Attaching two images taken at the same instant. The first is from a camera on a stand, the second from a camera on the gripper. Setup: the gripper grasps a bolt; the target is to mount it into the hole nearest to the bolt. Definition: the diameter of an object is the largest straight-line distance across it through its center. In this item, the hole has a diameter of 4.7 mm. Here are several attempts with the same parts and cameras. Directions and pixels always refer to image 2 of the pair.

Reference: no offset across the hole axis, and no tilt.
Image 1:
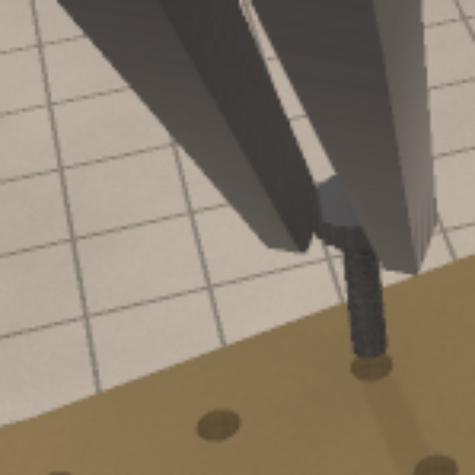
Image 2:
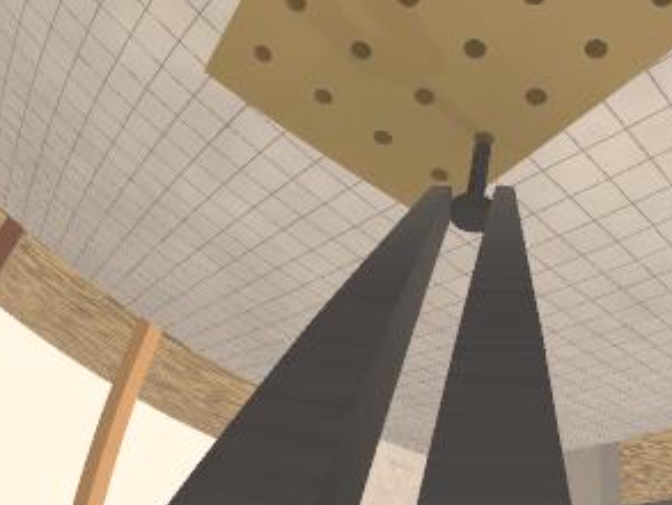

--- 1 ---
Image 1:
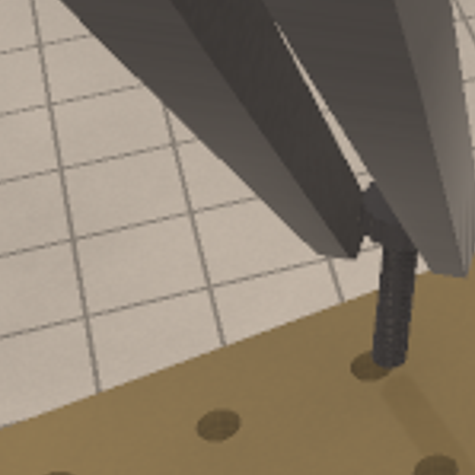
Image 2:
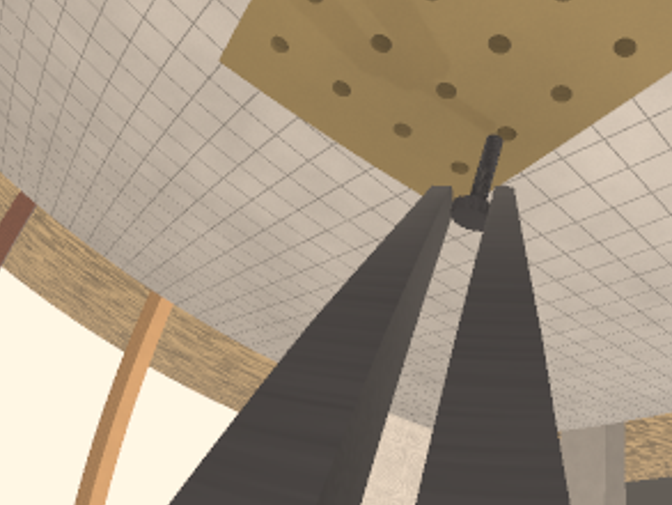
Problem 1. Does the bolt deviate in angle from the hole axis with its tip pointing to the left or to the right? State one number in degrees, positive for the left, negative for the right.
-6
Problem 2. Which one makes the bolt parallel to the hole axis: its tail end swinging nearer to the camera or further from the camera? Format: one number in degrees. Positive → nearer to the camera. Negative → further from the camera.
8
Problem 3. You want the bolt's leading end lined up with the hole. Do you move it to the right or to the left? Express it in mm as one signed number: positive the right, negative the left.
2.4
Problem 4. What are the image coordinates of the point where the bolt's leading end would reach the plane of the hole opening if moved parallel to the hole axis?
(496, 132)
